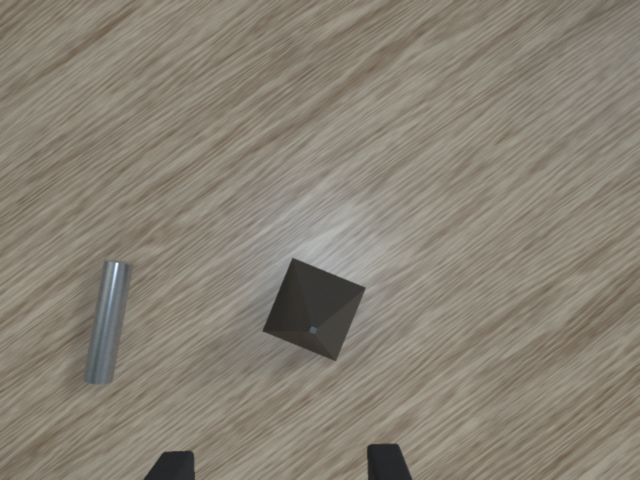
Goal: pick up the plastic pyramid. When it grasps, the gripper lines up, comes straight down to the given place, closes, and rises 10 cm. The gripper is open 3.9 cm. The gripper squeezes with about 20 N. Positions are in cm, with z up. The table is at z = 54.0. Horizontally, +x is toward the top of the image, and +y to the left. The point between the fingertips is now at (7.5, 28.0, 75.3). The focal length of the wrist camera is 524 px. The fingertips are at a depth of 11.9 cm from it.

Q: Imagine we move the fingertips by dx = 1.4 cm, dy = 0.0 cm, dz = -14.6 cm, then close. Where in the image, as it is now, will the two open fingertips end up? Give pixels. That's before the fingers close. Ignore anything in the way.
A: (263, 315) and (340, 312)

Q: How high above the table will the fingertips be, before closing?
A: 6.8 cm

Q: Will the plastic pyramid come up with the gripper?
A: No.
